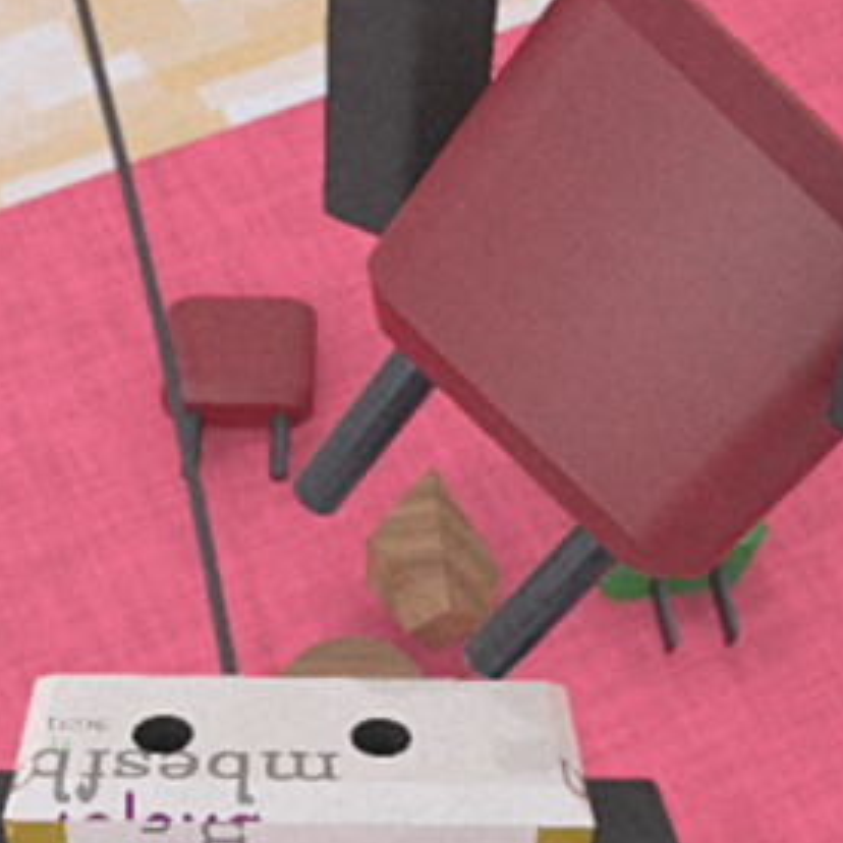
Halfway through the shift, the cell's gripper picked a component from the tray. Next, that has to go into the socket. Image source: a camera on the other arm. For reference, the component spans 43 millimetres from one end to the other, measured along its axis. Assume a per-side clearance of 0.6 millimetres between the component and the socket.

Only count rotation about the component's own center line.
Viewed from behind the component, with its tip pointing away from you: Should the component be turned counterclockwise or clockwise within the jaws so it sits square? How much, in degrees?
Clockwise, 23 degrees

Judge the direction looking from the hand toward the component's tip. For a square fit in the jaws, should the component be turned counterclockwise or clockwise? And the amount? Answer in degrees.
Clockwise, 23 degrees

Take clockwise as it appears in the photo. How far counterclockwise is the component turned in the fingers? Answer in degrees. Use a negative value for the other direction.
23

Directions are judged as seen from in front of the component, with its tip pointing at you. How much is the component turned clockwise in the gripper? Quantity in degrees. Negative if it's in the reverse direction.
23
